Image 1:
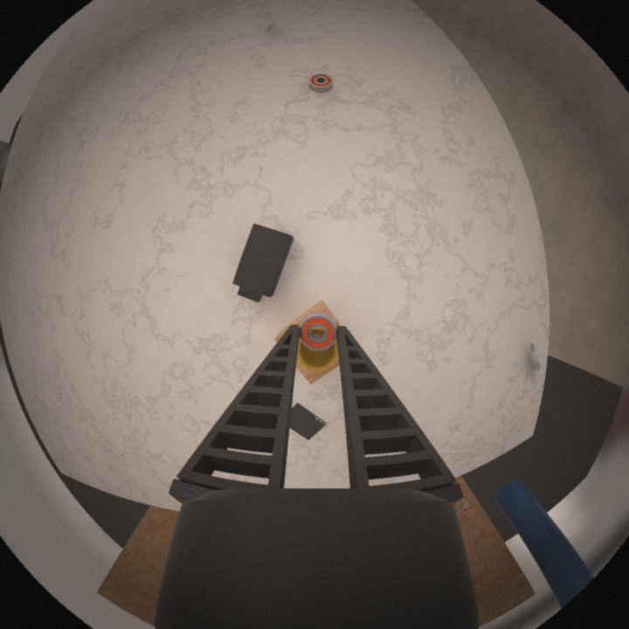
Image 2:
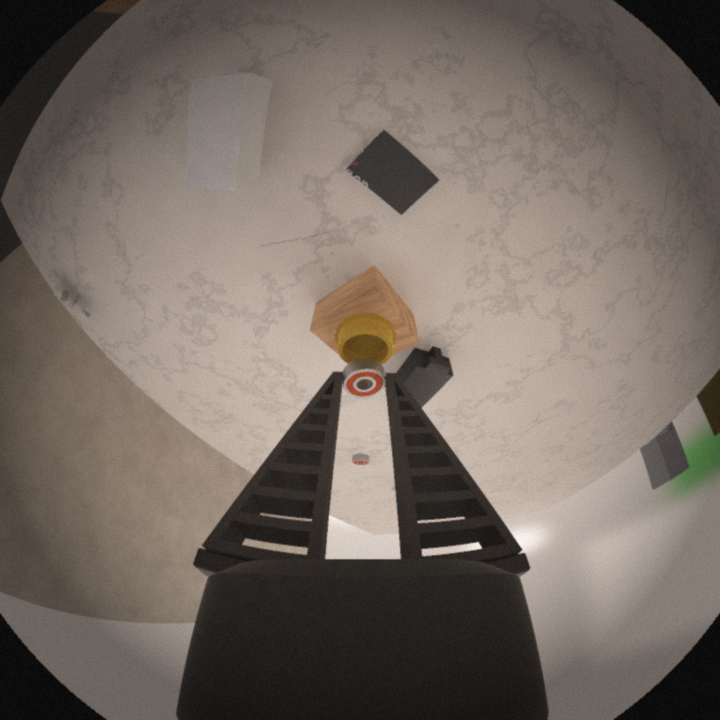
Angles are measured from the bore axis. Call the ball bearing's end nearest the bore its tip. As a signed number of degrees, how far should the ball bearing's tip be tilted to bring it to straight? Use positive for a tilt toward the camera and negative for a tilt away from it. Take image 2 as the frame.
+6°
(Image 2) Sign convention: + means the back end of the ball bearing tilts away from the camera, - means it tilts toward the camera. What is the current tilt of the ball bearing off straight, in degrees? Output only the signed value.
-6
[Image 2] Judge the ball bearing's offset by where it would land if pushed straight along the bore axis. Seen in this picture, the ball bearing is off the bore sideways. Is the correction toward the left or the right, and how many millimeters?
Toward the right, 0.8 mm
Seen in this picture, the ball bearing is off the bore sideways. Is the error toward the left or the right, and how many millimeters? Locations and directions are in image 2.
Toward the left, 0.8 mm
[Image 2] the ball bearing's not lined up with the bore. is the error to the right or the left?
to the left
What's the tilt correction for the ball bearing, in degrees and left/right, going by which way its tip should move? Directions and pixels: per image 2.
6° right
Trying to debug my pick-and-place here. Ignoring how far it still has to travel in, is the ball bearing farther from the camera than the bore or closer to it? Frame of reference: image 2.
Farther
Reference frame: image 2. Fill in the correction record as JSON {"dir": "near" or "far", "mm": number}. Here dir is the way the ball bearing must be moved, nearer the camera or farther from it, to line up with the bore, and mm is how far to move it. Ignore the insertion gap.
{"dir": "near", "mm": 13.9}
